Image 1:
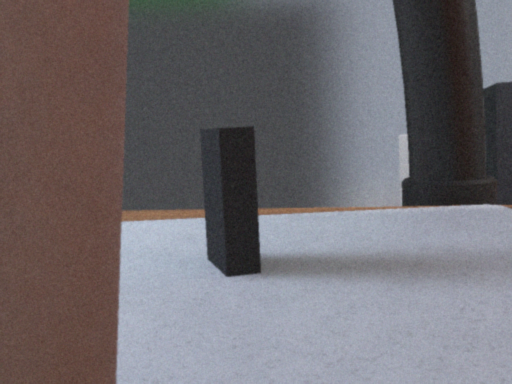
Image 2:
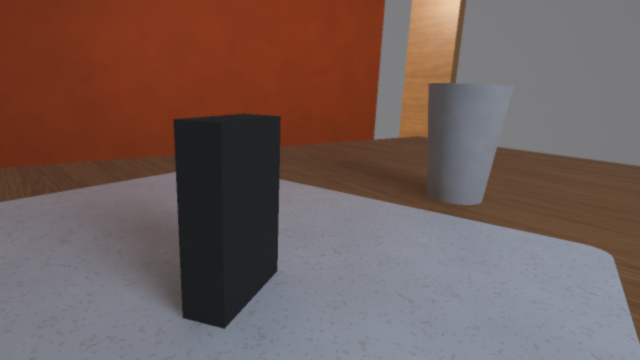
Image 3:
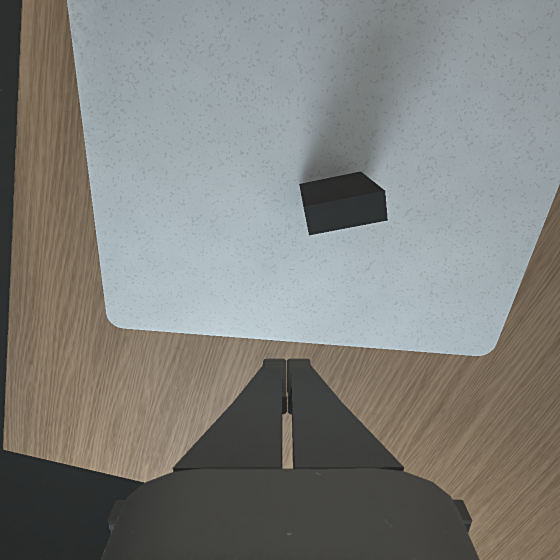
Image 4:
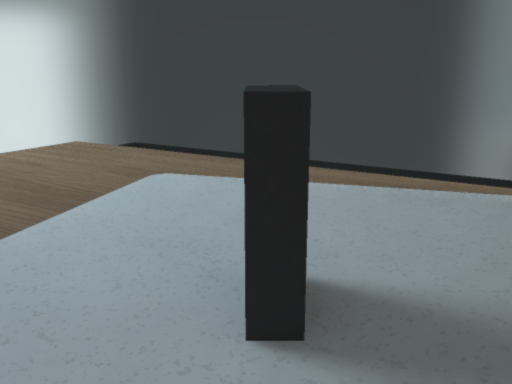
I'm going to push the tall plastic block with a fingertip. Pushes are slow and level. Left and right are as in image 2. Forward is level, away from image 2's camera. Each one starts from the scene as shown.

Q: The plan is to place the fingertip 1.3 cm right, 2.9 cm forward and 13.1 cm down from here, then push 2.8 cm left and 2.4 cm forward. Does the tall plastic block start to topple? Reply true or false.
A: true

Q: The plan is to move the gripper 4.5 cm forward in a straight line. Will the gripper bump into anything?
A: No.
